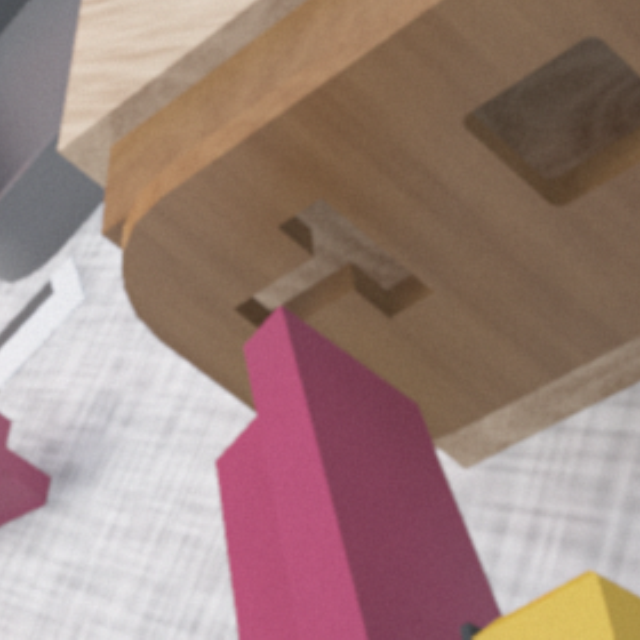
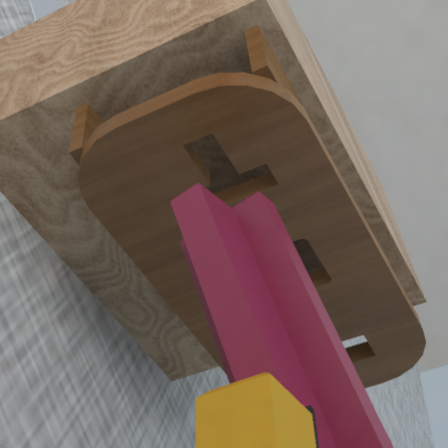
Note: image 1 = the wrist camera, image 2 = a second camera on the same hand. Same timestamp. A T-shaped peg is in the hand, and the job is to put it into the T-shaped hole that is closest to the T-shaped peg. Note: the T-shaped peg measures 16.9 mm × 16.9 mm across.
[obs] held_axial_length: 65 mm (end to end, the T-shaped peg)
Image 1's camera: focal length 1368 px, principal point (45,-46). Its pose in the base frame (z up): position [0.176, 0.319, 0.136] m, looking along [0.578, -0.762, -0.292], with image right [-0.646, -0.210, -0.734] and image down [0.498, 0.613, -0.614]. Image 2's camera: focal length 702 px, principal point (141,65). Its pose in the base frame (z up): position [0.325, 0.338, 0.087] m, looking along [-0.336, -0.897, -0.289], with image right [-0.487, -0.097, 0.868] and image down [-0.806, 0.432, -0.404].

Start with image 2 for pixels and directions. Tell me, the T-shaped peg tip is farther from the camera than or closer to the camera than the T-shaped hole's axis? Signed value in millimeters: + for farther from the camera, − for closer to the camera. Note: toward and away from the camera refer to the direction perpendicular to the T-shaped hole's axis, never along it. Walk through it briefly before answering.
Image 2: tip at (209,208), T-shaped hole at (218,170)
Image 1: tip at (292,413), T-shaped hole at (314,286)
Let g be the gap along the axis, d the offset away from image 2's camera, and s the offset to the right in image 2
s ≈ -2.2 mm
In image 2 it looks 6.2 mm out along the axis: 0.67 g + 0.75 d + 0.01 s = 6.2
In image 1 it looks 11.9 mm out along the axis: 0.72 g - 0.19 d - 0.67 s = 11.9
Solving: g = 13.5 mm, d = -3.8 mm
So: -3.8

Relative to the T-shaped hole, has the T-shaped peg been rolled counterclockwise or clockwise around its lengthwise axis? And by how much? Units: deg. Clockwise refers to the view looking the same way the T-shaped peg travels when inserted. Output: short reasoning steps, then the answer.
Across its tip, its midline runs from (172,232) to (247,184)
Matched to the T-shaped hole, that would run from (169,230) to (249,186)
So it's rolled about 7° counterclockwise
So: Counterclockwise, 7°

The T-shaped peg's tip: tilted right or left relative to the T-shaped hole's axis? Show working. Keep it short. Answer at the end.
Tip at (209,208)
20 mm back along its center line: (252,315)
If it were straight, that would be at (216,306)
The difference has a component of 35.3 px right
At about 6.78 px/mm, that's 35.3 / 6.78 = 5.2 mm
Its back end leans asin(5.2 / 20) = 15° that way, so its tip points left
So: Left

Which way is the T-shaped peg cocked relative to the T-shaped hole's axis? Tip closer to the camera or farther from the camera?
Closer
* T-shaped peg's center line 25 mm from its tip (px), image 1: (334,592)
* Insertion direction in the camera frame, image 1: [0.11, -0.53, 0.84]
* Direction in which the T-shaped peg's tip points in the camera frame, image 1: [0.04, -0.24, 0.97]
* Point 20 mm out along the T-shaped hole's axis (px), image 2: (226,251)
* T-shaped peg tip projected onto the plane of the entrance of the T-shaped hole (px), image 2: (205,156)
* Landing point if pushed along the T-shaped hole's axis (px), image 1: (287,308)

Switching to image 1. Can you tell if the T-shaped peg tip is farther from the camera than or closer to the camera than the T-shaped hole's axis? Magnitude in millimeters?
Farther, 3.2 mm

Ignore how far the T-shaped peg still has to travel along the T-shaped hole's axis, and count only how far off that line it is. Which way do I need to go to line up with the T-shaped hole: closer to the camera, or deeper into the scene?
Closer to the camera.
